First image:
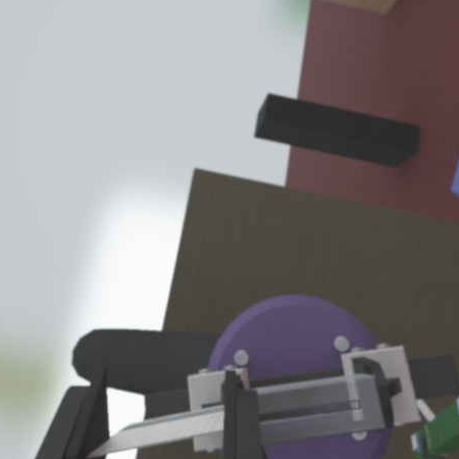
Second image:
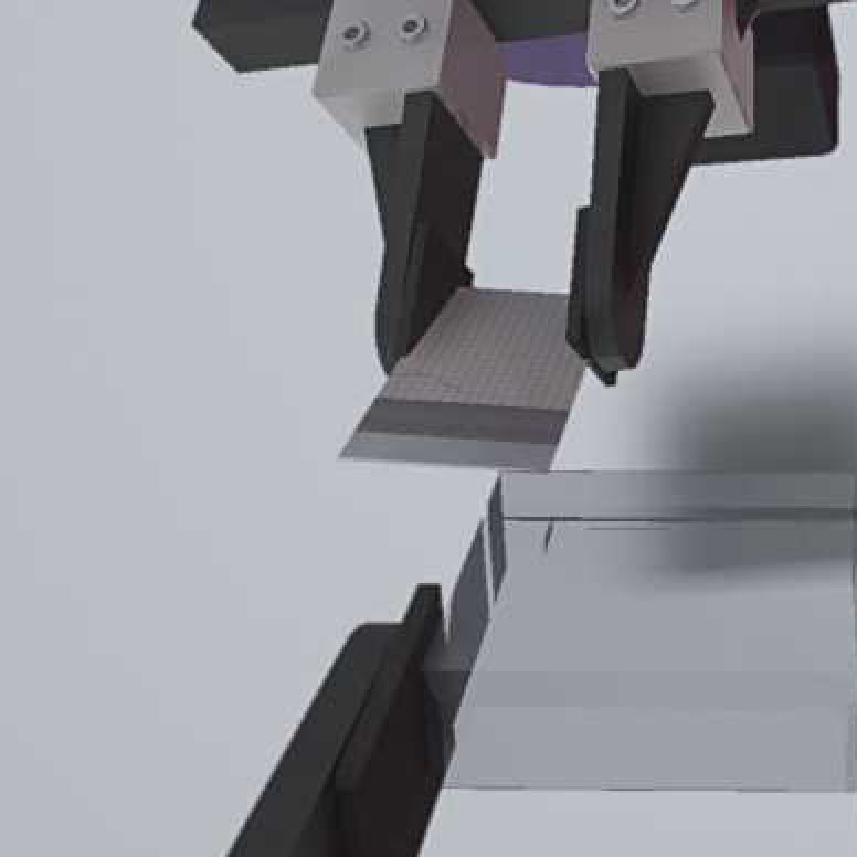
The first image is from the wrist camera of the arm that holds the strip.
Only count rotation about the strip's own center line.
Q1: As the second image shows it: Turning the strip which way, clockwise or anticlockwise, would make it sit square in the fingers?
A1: anticlockwise
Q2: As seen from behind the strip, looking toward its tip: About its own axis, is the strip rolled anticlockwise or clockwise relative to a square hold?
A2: anticlockwise
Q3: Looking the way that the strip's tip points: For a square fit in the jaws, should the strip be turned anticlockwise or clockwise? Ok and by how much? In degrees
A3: 12° clockwise
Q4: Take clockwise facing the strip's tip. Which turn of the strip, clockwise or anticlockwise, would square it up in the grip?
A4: anticlockwise
